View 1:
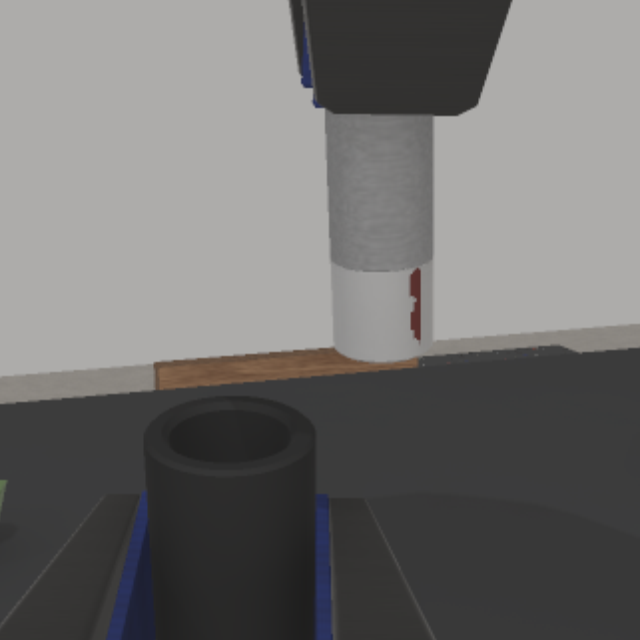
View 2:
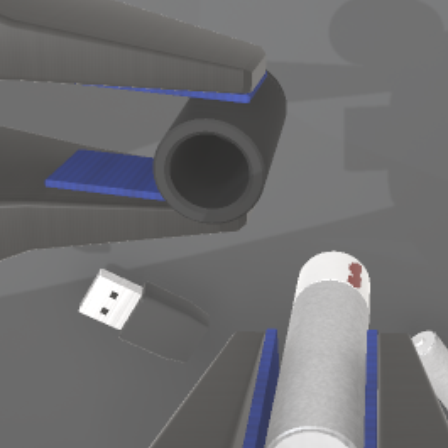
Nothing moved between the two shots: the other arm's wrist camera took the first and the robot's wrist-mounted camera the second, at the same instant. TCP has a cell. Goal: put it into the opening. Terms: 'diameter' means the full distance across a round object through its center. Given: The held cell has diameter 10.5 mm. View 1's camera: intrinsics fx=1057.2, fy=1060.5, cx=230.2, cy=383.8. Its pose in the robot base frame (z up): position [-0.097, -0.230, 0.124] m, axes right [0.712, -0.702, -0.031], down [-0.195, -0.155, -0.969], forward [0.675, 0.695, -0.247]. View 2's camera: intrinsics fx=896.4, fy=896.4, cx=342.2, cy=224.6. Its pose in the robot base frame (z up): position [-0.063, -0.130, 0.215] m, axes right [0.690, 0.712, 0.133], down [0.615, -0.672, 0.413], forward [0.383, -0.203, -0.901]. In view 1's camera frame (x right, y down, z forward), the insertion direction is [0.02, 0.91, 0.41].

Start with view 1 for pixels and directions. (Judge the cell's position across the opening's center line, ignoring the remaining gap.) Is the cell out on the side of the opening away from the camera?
Yes
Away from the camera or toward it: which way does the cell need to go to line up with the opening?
toward
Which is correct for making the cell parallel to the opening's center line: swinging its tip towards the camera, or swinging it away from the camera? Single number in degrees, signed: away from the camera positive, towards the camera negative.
0
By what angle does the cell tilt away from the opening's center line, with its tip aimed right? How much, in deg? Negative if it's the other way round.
3
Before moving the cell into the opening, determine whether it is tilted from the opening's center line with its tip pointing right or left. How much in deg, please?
right, 3 deg
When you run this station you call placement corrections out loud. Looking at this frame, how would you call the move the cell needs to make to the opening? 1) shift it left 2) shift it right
1
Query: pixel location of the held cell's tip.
(383, 345)
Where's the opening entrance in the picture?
(229, 430)
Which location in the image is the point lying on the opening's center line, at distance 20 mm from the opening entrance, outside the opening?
(223, 216)
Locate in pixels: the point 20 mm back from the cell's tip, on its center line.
(379, 157)
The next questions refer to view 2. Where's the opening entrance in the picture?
(208, 173)
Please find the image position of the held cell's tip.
(334, 283)
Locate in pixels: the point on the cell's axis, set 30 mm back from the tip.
(321, 395)
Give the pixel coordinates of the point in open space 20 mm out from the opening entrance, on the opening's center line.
(179, 235)
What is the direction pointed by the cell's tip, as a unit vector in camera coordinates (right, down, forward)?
[0.04, -0.37, 0.93]
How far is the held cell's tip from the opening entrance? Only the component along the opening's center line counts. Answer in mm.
1 mm
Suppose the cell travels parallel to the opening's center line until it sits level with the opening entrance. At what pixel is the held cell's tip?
(334, 280)
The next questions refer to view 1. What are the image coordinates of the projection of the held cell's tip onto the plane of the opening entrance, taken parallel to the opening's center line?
(382, 352)
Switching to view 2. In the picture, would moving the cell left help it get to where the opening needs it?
Yes
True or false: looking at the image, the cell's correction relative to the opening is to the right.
False
